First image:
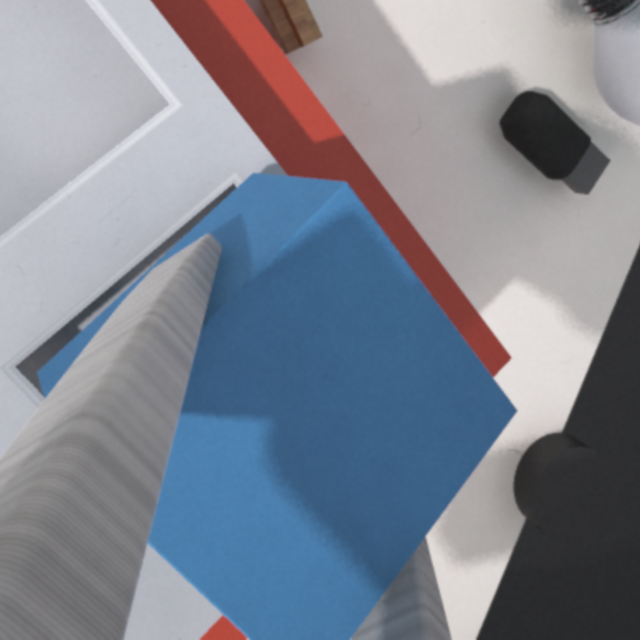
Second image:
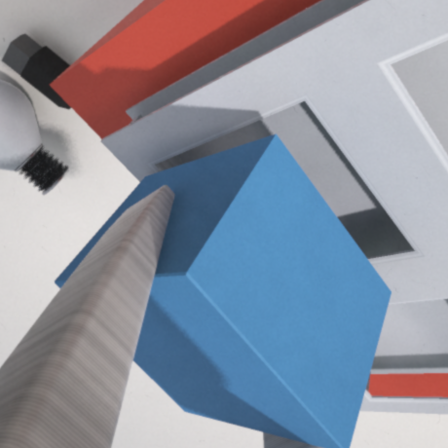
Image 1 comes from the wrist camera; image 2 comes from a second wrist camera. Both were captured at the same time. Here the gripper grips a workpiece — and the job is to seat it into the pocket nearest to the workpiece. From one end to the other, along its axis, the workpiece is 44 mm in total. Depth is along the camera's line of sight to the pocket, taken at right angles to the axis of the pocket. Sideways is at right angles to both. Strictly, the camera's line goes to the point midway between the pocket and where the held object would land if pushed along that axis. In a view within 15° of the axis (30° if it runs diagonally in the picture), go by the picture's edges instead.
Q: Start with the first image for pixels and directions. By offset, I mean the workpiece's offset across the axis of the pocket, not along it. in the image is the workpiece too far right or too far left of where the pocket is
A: too far right
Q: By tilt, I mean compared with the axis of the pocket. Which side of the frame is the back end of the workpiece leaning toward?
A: Right
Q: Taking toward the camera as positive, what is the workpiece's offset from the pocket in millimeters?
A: 1.3 mm
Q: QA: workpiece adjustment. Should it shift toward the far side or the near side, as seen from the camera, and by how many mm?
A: Far side, 1.3 mm
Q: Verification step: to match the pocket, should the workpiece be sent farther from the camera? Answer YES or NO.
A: YES
